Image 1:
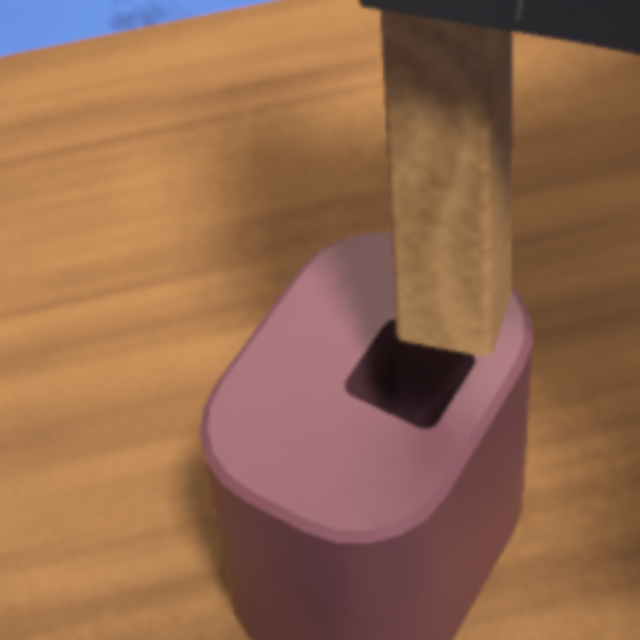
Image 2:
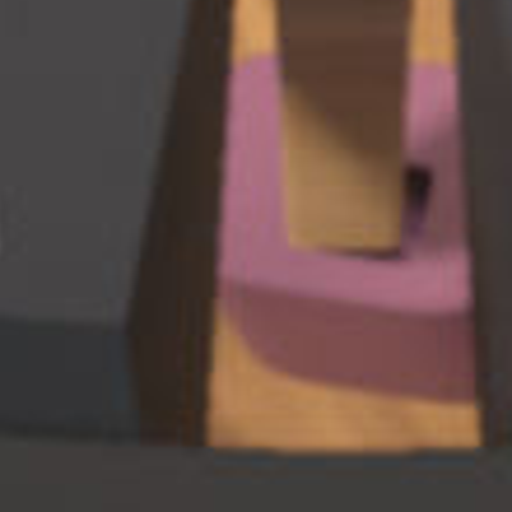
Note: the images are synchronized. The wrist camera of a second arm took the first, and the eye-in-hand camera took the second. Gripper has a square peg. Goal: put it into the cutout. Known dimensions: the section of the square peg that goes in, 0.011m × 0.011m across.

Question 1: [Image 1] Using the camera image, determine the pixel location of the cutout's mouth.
[410, 372]

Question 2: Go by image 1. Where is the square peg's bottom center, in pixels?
[454, 314]

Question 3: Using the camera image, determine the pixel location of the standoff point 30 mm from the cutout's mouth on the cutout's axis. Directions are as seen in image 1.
[405, 213]

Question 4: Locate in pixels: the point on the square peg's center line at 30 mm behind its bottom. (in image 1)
[449, 106]

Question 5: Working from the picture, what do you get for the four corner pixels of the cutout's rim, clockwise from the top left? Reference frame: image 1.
[390, 314], [480, 355], [431, 434], [339, 390]

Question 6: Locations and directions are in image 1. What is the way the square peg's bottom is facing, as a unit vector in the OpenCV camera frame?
[0.06, 0.81, 0.59]

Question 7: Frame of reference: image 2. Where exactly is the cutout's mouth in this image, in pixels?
[370, 208]

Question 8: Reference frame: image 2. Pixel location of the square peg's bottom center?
[343, 202]

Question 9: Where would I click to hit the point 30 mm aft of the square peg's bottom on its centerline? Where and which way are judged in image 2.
[343, 49]

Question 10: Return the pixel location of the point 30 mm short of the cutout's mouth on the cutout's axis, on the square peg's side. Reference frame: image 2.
[330, 88]

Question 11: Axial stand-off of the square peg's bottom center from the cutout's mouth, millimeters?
15 mm

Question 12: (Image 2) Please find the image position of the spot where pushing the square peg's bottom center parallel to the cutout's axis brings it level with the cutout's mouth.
[363, 254]

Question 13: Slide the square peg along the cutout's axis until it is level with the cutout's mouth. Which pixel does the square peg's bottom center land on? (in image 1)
[454, 389]

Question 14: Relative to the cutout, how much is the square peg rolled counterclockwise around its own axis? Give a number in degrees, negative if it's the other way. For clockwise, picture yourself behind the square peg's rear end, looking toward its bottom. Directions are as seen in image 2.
13

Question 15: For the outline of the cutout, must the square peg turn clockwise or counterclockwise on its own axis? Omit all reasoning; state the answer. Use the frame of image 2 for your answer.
clockwise

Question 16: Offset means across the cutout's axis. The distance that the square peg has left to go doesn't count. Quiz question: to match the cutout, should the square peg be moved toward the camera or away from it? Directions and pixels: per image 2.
Away from it

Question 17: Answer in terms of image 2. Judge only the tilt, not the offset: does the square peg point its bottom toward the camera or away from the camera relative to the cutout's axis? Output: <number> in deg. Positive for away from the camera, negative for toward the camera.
-1

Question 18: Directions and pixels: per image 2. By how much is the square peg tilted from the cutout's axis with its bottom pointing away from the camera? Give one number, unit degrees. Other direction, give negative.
-1

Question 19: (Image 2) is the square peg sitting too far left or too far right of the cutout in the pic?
too far left

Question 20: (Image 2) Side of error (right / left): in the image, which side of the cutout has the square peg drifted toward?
Left

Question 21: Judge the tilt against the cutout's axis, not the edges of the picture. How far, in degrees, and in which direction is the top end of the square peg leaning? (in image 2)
9° to the right

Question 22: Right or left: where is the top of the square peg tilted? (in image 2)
right
